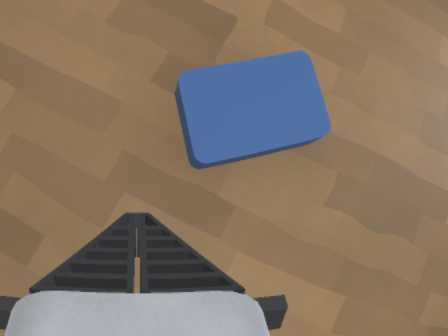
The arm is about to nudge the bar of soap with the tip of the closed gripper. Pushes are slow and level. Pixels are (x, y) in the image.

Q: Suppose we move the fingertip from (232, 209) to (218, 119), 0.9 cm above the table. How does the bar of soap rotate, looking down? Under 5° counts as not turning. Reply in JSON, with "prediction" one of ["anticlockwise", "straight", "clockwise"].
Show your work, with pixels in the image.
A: In the image, it goes mostly up.
The center of mass is at (251, 109).
The push's line passes left of the center of mass.
Pushing up, left of the center of mass, turns it clockwise.
Answer: {"prediction": "clockwise"}
